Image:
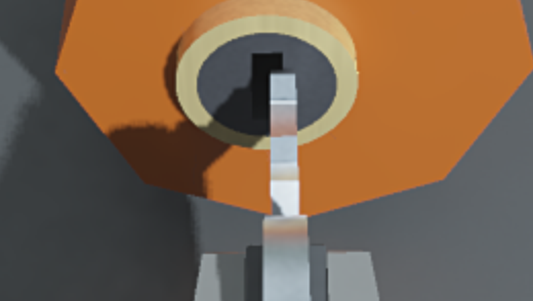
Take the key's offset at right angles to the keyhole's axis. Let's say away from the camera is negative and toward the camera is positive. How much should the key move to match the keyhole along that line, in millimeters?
-1 mm

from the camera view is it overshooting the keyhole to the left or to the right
to the right

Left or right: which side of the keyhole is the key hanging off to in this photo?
right
